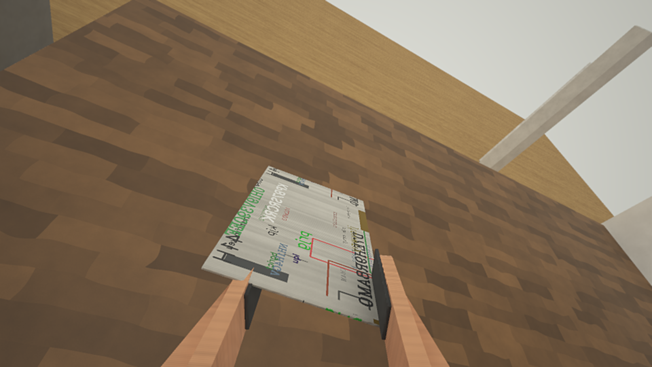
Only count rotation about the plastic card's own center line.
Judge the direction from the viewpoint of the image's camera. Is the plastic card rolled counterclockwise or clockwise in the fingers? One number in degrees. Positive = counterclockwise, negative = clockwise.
-17.3

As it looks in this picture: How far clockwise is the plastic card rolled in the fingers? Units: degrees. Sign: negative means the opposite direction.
17.3

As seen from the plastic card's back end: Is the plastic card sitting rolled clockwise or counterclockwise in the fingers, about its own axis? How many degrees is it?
Clockwise, 17.3°
